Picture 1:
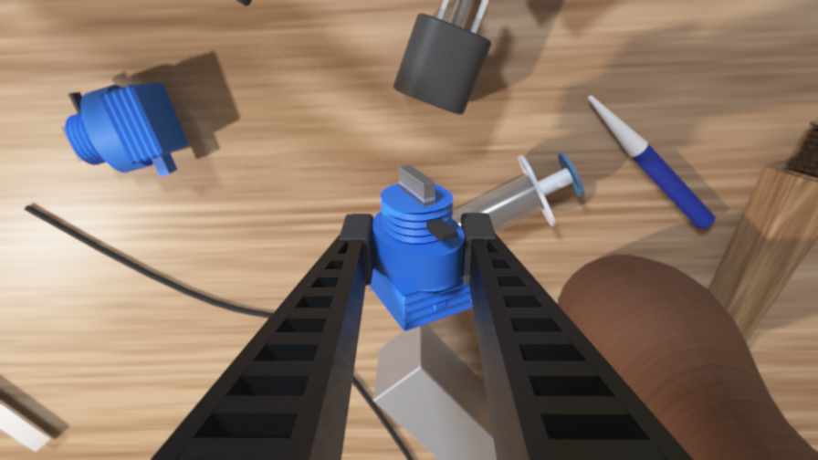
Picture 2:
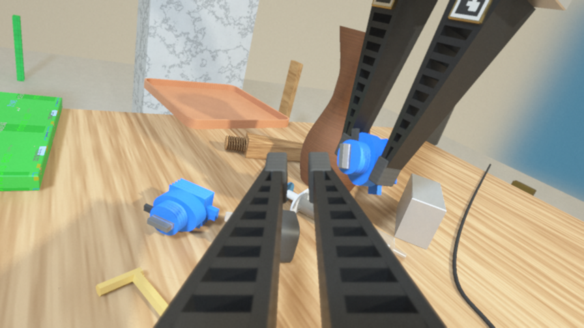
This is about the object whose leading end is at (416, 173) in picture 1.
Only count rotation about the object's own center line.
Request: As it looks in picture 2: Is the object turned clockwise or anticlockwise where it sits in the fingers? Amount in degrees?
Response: 28° anticlockwise
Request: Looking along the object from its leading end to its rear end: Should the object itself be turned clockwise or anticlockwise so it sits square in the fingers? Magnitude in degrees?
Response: 28° clockwise
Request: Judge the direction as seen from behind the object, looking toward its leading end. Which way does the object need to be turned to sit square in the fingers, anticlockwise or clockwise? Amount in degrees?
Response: 28° anticlockwise
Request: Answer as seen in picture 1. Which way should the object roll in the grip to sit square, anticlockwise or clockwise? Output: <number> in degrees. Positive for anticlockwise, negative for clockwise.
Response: -28
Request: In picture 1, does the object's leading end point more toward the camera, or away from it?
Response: Toward
